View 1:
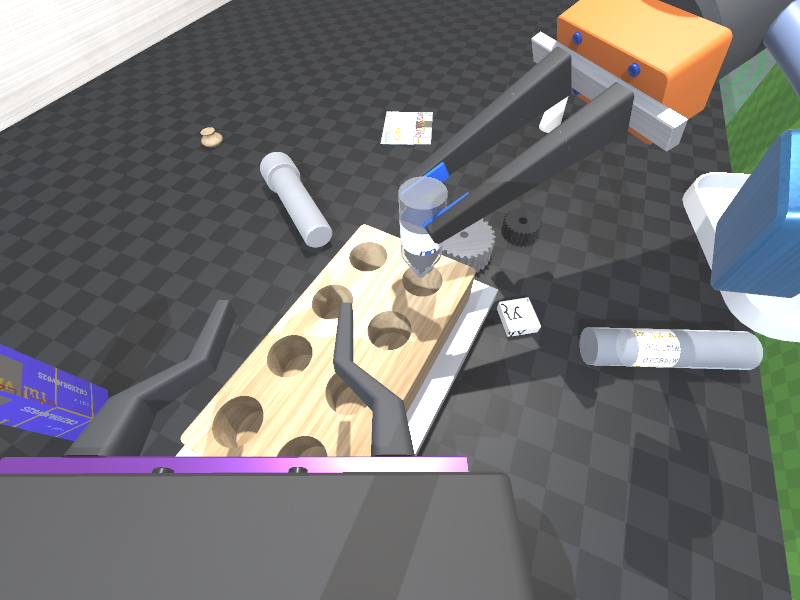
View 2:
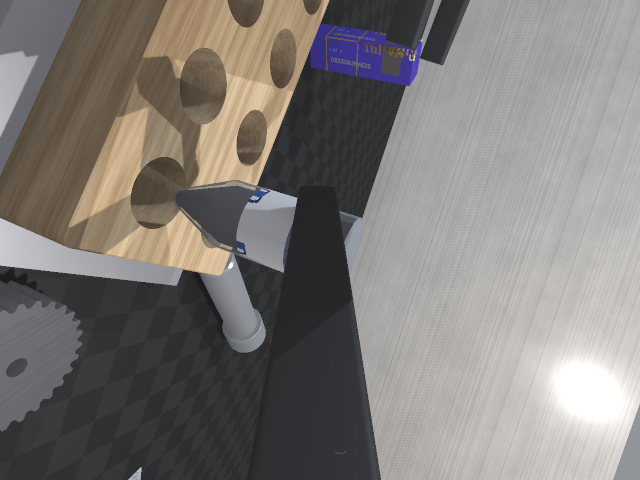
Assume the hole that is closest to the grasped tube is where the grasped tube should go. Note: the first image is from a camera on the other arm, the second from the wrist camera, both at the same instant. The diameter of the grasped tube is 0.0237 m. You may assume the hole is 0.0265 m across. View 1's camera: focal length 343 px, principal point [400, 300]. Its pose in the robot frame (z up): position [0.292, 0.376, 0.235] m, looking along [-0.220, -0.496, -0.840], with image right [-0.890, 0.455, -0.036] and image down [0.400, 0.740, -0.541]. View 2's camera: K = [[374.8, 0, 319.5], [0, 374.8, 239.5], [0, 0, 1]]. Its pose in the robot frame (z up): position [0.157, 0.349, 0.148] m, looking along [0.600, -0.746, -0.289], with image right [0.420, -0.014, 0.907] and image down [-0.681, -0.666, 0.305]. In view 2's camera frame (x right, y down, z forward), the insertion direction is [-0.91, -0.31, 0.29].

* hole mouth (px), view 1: [422, 279]
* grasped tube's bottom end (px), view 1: [420, 274]
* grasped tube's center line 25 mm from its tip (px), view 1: [421, 247]
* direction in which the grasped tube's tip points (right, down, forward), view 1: [0.04, 0.54, 0.84]
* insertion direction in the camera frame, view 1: [0.04, 0.54, 0.84]
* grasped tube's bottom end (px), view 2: [178, 196]
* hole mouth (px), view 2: [160, 193]
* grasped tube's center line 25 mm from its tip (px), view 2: [238, 217]
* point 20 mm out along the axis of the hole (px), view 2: [206, 209]
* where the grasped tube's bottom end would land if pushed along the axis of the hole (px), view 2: [163, 191]
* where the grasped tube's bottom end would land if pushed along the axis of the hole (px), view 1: [420, 280]
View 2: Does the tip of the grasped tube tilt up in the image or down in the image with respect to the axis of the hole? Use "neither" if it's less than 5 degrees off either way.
neither
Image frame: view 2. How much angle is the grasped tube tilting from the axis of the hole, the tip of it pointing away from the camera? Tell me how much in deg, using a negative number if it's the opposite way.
0
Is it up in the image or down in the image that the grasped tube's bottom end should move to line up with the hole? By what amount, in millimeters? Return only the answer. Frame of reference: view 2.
down, 0.9 mm
